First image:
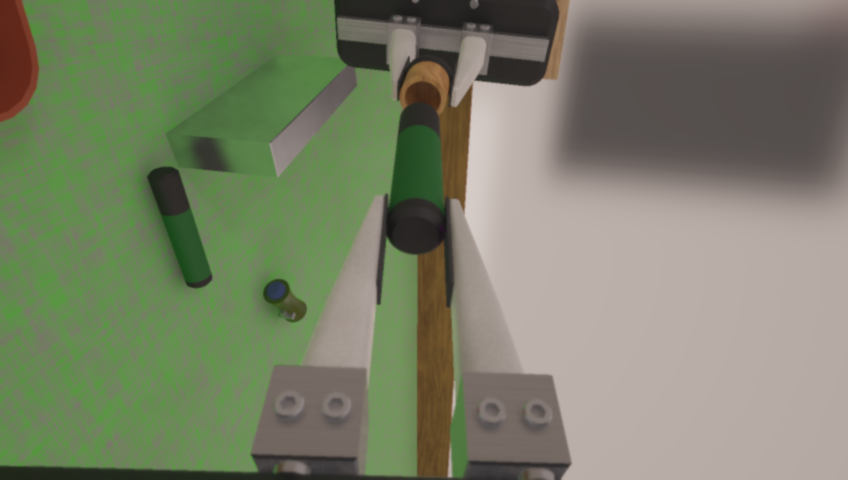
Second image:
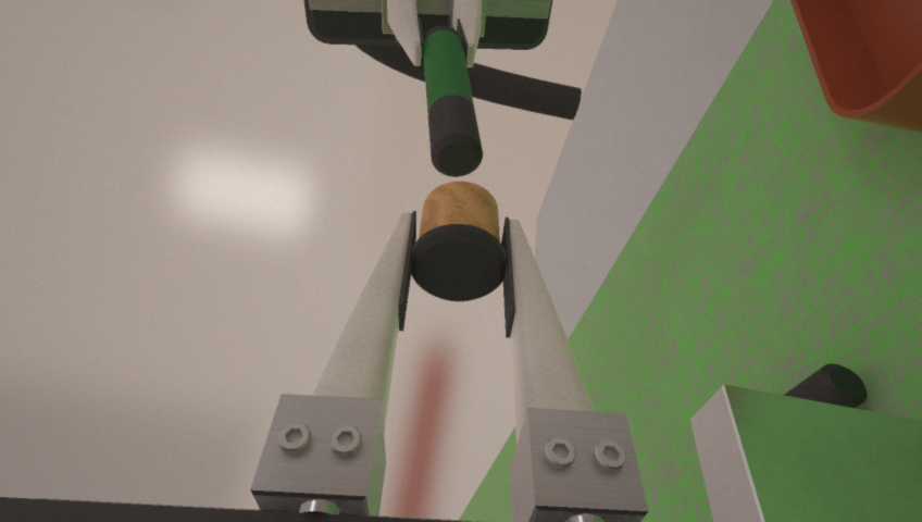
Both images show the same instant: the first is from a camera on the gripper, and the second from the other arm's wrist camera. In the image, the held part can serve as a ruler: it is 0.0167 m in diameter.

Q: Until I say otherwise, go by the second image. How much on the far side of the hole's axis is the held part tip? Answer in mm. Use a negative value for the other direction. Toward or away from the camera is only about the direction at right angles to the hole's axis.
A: -2.1
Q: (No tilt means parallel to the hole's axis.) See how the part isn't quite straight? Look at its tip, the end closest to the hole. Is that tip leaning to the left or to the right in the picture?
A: Right
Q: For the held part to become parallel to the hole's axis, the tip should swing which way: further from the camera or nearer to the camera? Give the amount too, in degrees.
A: nearer, 4.5 deg
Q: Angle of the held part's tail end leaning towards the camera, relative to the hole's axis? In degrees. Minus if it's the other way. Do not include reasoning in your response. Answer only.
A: 4.5
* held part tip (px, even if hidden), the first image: [419, 119]
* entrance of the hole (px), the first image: [422, 99]
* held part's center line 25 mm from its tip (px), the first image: [418, 146]
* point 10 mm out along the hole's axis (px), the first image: [419, 108]
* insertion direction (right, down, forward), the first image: [0.13, -0.65, 0.75]
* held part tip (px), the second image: [457, 159]
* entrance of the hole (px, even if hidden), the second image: [460, 212]
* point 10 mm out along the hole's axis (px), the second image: [461, 192]
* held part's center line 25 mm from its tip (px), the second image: [451, 116]
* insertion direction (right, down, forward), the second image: [-0.03, 0.68, -0.73]
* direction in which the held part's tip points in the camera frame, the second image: [0.08, 0.74, -0.67]
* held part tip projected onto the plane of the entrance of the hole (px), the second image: [454, 206]
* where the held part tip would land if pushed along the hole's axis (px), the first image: [426, 95]
